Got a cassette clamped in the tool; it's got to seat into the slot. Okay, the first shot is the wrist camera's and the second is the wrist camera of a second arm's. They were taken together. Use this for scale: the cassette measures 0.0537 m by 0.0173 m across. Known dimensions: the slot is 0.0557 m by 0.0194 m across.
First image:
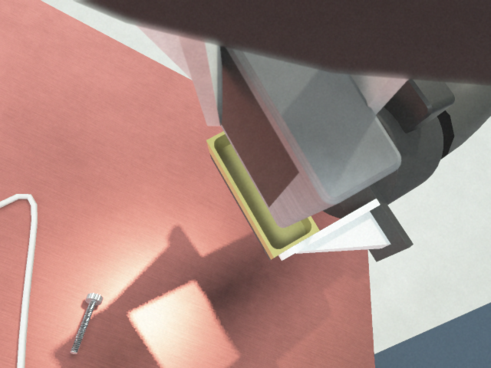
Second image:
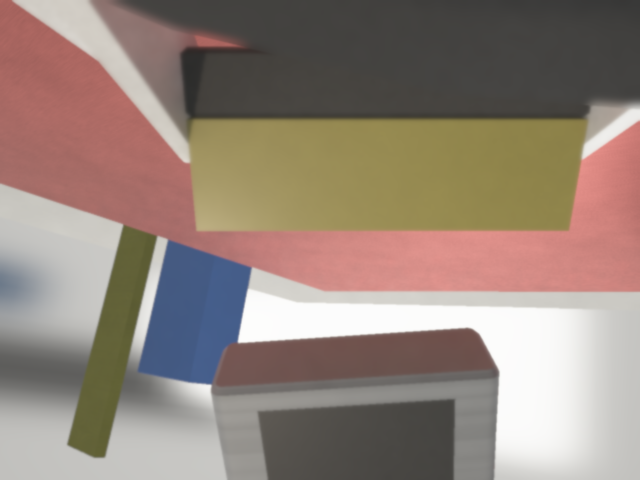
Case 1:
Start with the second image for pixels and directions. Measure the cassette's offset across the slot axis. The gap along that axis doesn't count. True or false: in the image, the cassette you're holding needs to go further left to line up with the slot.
False
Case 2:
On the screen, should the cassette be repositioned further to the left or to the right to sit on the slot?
It should be repositioned further to the right.
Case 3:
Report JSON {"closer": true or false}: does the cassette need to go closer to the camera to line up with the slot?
{"closer": false}
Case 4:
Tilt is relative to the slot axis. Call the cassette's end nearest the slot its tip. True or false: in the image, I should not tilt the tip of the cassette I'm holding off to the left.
True
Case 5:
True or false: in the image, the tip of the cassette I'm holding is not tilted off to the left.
False
